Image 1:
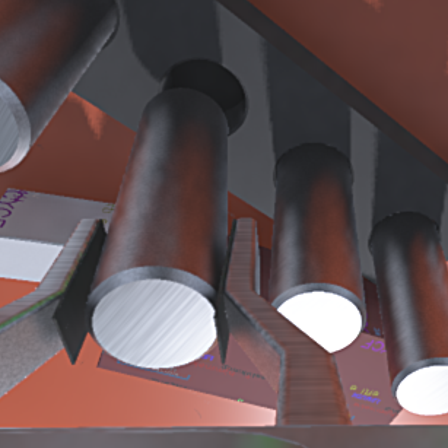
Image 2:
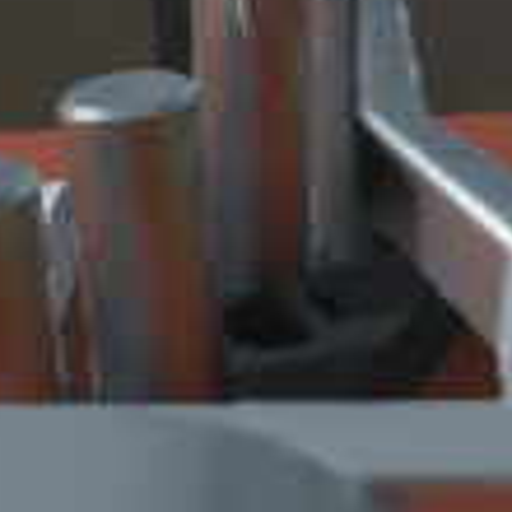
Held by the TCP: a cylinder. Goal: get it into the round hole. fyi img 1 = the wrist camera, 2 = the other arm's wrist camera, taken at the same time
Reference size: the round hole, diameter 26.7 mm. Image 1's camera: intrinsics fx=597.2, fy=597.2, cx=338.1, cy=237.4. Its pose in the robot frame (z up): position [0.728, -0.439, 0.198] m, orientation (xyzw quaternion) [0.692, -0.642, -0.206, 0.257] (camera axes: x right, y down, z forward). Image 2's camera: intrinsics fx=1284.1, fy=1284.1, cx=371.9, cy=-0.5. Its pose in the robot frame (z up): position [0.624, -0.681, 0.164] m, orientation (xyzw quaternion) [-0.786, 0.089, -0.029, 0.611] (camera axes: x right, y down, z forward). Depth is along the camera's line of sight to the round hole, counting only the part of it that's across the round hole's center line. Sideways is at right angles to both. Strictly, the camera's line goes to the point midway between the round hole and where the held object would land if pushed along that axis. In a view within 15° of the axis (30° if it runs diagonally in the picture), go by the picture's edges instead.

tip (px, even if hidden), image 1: (185, 126)
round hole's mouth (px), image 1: (203, 101)
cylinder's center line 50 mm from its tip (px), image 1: (172, 213)
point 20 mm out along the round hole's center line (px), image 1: (194, 131)
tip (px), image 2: (257, 270)
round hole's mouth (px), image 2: (280, 316)
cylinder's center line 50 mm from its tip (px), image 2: (253, 70)
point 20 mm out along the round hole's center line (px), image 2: (272, 236)
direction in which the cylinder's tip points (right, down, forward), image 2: [-0.01, 0.94, 0.33]
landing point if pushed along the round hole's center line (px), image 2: (261, 309)
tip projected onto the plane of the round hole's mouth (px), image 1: (190, 111)
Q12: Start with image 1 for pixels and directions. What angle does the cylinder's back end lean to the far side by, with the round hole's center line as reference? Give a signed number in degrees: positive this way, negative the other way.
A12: -5
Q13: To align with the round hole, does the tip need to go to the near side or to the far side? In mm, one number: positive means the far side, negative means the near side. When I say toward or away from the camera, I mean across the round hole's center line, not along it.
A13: -5.2
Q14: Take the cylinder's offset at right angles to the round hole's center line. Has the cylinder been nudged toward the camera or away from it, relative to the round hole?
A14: Away from it
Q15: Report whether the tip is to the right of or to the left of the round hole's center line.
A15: left
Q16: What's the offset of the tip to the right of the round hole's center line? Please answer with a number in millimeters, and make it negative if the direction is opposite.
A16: -3.0
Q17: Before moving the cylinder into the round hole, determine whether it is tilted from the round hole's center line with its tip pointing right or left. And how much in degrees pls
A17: left, 4°
